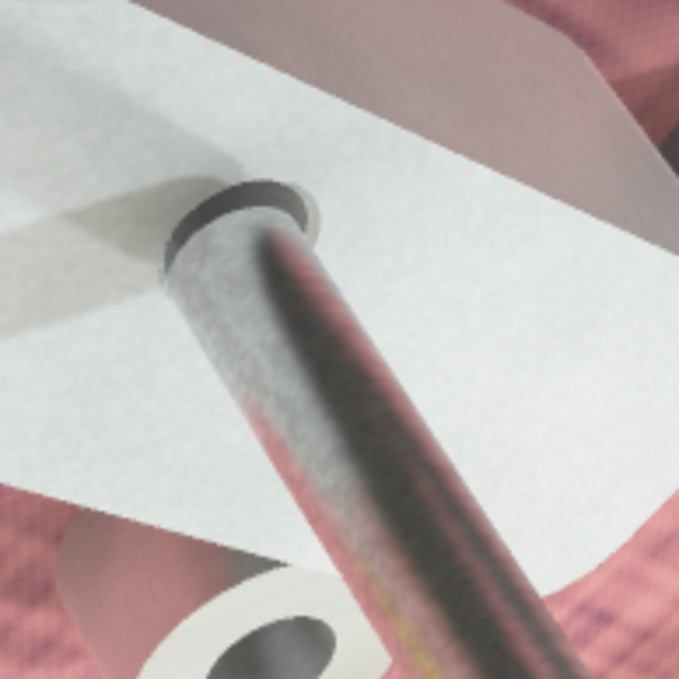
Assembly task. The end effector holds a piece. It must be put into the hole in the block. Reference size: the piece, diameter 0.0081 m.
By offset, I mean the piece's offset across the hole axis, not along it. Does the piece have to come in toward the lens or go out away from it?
out
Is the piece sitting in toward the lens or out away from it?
in
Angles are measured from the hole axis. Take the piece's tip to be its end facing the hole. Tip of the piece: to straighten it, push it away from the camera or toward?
Away
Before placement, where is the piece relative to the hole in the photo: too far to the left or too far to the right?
It's too far to the left.
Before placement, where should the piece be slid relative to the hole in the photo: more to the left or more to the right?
It should be slid more to the right.
